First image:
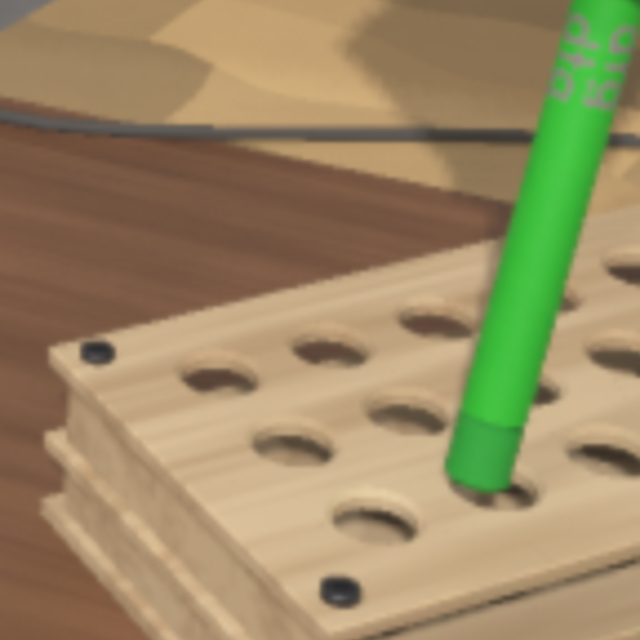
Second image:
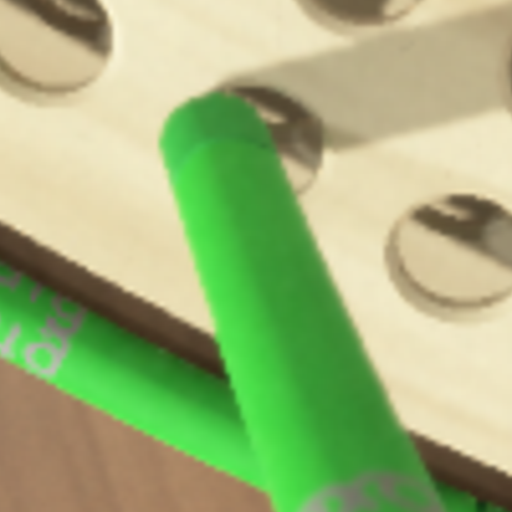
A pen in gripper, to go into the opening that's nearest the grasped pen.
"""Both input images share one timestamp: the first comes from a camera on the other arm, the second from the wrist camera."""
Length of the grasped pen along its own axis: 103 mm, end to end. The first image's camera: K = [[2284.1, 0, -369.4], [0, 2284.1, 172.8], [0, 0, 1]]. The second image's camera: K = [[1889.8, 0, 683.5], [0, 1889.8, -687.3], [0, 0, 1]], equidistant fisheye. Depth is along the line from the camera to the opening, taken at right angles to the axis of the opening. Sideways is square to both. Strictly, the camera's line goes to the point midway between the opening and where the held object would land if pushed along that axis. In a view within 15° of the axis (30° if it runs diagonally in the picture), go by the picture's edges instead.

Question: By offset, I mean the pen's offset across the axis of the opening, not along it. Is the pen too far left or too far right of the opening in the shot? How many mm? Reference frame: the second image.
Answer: Left, 4 mm
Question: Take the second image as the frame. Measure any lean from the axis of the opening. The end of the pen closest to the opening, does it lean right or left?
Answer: It leans left.
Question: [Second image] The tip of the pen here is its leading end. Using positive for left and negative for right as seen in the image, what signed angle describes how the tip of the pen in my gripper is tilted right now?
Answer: 16.3°
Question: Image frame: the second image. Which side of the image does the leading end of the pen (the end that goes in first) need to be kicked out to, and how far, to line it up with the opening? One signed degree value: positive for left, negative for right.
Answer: -16.3°
